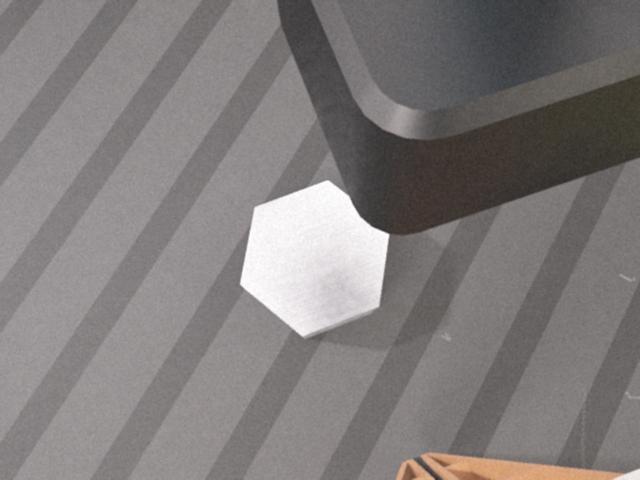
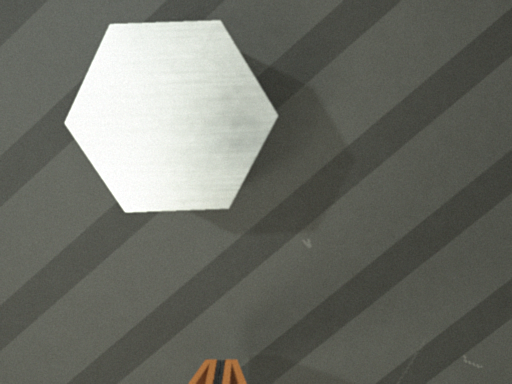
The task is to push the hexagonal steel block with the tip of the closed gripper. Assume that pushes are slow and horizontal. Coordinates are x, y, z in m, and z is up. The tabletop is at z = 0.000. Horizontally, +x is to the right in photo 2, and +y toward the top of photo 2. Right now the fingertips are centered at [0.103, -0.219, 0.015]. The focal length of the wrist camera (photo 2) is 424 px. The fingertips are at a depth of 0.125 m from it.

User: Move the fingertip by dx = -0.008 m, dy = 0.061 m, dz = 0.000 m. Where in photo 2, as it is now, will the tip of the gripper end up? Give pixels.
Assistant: [189, 170]

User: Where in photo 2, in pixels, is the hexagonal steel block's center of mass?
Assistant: [181, 120]

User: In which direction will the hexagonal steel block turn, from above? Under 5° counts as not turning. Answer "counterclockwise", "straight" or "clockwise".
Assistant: straight
